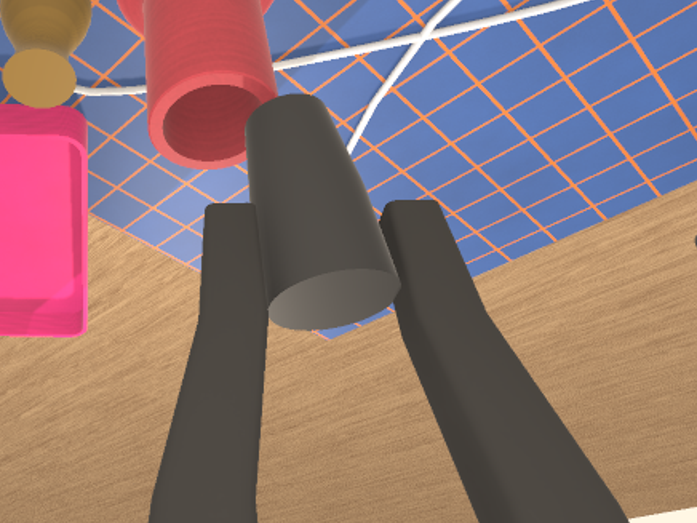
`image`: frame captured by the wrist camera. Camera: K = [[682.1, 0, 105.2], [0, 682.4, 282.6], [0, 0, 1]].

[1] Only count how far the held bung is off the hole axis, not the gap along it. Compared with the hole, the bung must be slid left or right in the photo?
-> Left
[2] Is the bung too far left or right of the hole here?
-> right
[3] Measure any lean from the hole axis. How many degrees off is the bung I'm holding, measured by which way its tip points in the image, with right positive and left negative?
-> -3°
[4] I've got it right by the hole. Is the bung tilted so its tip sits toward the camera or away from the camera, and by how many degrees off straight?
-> Tip toward the camera, 5°
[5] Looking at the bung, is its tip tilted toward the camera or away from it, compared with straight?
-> toward
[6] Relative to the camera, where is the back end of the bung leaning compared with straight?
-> Away from the camera
